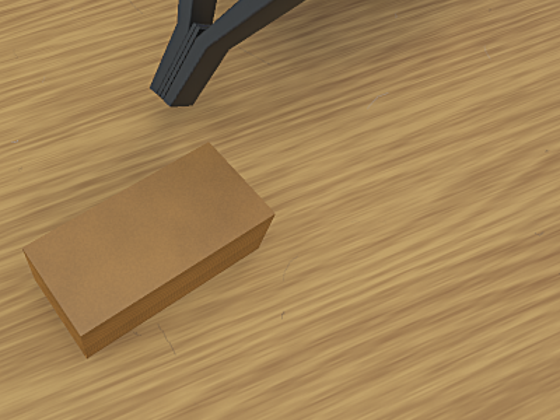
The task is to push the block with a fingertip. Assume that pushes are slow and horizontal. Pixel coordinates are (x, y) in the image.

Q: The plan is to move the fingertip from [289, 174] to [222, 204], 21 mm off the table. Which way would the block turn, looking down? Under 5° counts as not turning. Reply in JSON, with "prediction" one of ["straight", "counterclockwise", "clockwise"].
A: {"prediction": "straight"}
